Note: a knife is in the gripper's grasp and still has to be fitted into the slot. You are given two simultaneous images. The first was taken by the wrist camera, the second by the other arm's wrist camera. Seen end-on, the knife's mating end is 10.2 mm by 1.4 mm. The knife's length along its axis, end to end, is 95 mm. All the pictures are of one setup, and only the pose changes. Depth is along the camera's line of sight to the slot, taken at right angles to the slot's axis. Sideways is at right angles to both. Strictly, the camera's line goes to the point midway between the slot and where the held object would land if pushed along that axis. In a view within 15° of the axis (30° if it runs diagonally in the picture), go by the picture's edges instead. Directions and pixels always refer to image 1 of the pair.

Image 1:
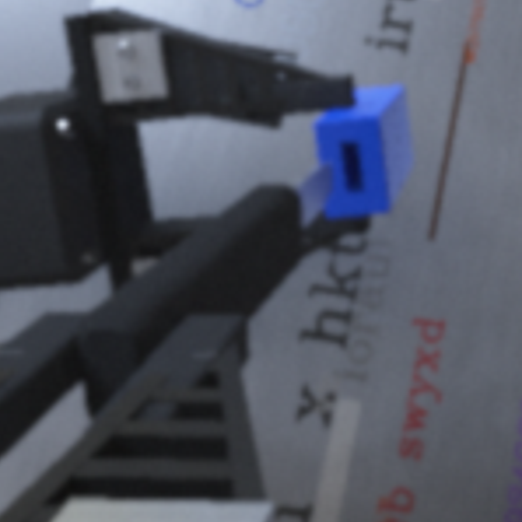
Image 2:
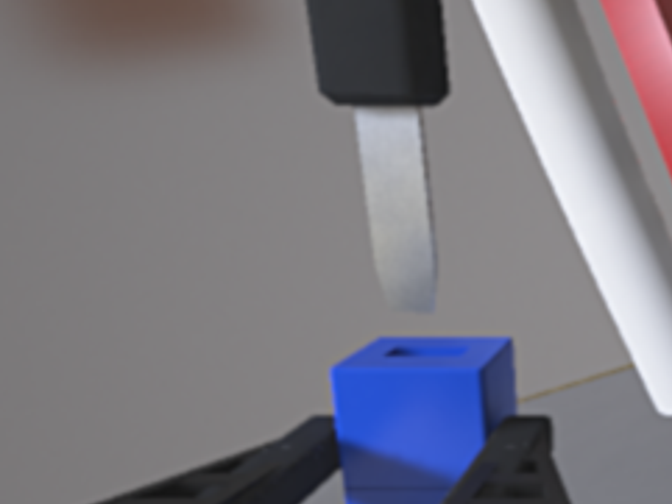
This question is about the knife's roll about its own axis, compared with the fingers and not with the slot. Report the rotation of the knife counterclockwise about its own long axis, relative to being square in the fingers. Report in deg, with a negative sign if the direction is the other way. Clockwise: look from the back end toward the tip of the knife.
0
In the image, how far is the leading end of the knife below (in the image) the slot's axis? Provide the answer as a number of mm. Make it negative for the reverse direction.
0
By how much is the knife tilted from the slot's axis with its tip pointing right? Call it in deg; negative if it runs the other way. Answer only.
5
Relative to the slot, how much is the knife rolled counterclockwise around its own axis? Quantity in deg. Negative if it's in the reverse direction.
-6
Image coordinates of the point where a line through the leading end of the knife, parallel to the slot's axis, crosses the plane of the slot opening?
(337,167)

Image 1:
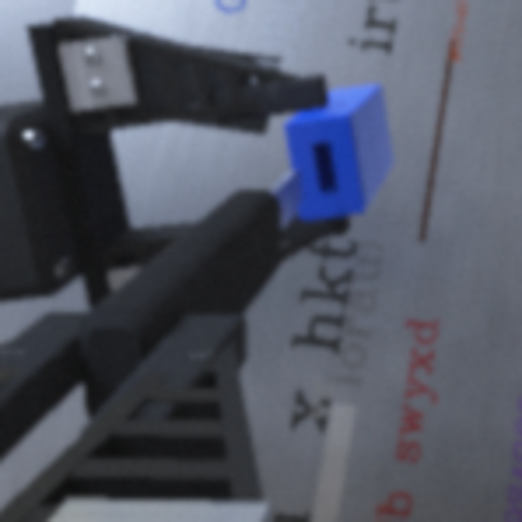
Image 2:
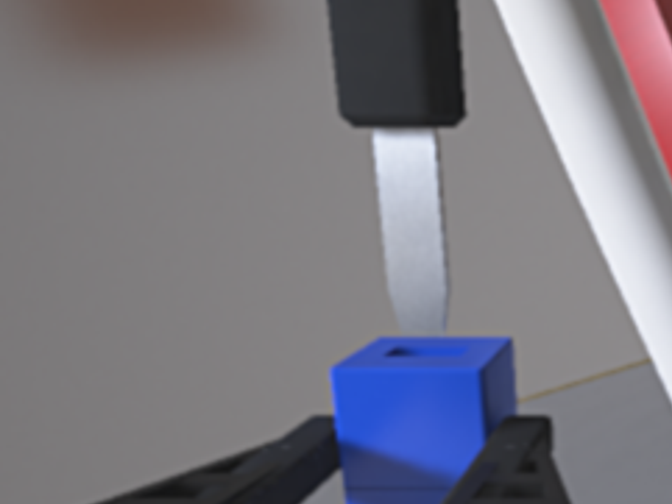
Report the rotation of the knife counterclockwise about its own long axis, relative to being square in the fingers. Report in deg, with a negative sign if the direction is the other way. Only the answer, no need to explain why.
0
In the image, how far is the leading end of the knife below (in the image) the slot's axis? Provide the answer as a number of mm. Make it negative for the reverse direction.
3
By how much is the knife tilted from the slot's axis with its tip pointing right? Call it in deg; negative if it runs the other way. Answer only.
0
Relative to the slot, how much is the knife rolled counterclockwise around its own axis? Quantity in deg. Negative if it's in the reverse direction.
-8
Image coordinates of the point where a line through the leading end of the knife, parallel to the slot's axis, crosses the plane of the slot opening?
(305,179)

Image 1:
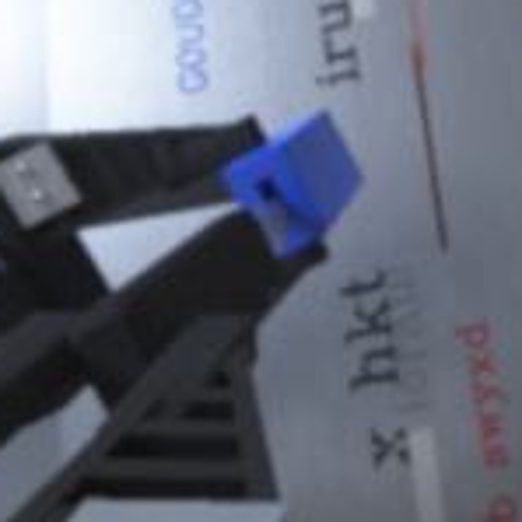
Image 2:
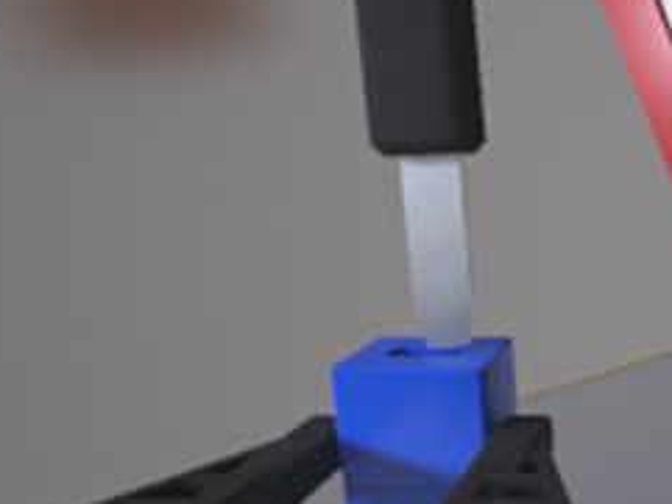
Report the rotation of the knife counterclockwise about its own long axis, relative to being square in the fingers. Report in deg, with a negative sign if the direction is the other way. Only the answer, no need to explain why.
27
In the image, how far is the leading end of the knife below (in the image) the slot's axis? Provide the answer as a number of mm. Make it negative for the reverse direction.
3
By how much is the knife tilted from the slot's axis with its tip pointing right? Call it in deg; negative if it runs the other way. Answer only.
-3
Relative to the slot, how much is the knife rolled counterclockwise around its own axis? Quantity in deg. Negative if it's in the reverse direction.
-1
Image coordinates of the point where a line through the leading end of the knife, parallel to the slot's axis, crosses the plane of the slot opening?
(286,213)

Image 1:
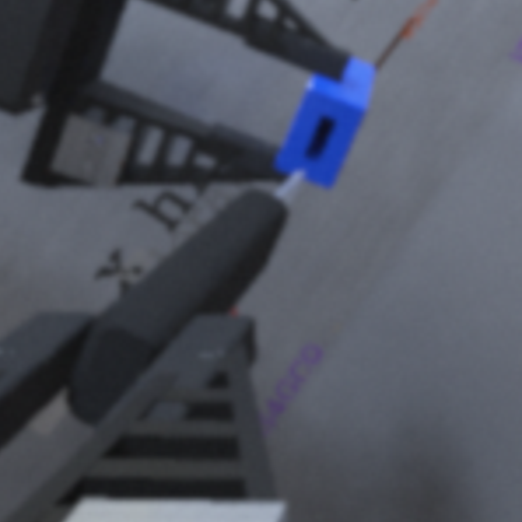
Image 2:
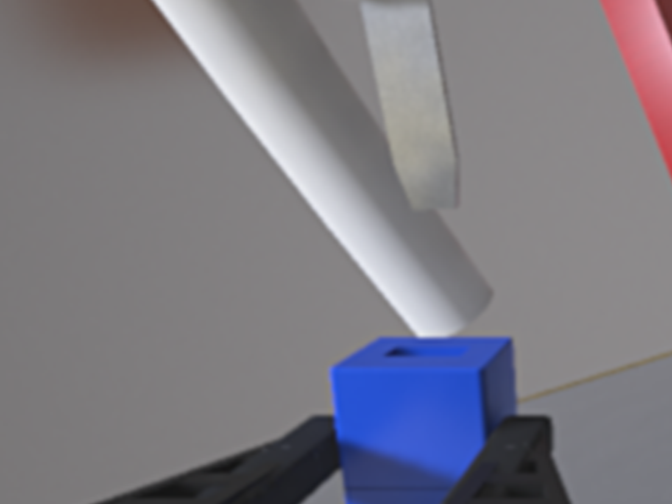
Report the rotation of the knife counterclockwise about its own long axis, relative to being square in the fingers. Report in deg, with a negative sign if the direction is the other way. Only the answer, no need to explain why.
-24
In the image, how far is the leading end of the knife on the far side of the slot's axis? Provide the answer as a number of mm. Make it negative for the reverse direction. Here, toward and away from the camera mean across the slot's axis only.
4
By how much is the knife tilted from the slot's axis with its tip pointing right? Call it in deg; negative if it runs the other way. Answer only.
8
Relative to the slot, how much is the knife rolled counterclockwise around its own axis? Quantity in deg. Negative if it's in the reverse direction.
-1
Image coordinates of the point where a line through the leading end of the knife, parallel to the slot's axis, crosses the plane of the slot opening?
(311,150)

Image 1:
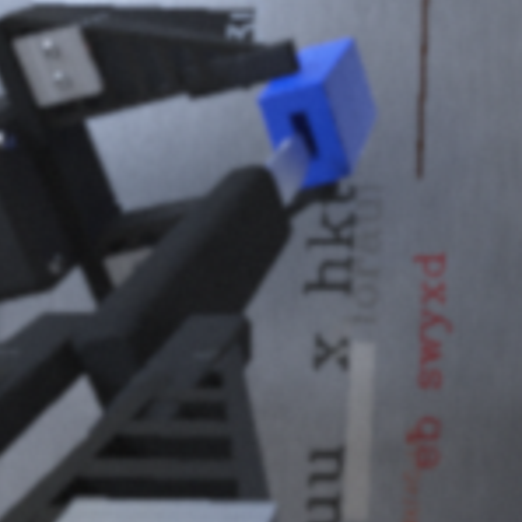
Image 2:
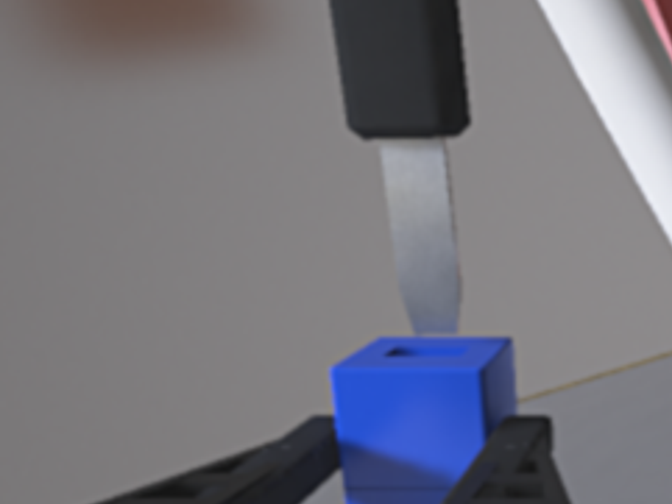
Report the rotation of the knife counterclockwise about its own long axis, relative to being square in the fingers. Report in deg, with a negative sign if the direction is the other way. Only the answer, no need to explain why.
15
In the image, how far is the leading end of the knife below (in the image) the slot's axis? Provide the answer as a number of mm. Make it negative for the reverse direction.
2
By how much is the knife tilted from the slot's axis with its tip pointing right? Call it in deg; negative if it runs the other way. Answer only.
2
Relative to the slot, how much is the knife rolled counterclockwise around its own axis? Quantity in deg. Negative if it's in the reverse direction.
1
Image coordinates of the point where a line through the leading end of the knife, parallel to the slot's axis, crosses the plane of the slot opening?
(307,144)
